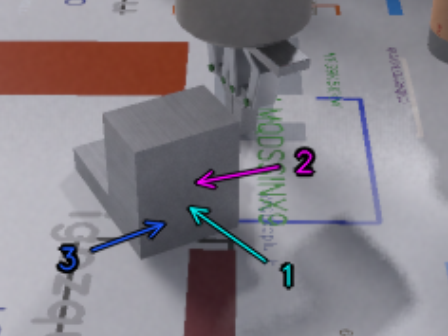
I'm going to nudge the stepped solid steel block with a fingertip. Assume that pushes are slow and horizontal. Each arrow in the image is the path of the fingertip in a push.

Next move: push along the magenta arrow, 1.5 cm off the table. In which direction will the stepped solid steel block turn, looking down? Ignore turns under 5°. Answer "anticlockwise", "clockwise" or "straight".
straight

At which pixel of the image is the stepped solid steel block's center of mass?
(164, 170)

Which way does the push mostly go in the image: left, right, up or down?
left

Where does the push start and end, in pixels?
From (278, 166) to (198, 182)
